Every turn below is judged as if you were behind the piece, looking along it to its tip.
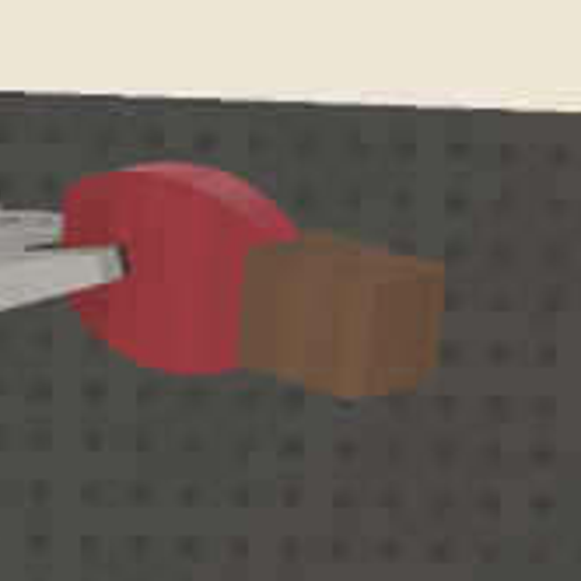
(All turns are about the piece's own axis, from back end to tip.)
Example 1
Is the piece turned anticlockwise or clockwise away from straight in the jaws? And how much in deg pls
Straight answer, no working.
6° anticlockwise
